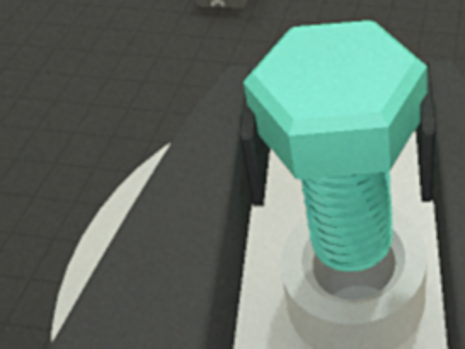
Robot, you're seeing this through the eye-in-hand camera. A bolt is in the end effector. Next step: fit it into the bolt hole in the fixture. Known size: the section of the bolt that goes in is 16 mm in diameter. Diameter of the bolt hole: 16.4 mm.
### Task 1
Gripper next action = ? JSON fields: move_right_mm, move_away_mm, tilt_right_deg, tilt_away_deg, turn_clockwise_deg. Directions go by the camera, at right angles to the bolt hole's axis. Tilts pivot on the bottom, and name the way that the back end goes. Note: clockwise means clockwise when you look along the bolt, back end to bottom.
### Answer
{"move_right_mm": 0.0, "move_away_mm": 0.1, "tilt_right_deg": 1, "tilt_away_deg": -1, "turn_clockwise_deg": 0}
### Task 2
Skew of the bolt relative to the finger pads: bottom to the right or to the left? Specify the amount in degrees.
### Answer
1.5° right
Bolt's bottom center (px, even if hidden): [352, 238]
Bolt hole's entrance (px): [353, 256]
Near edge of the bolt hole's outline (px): [356, 294]
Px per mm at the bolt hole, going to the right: 5.1
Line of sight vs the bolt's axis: 37.1°
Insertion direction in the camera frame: [0.03, 0.78, 0.63]
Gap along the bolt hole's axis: 0.0061 m
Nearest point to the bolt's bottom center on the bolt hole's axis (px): [352, 238]
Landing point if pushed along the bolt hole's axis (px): [353, 257]
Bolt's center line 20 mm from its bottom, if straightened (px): [346, 168]
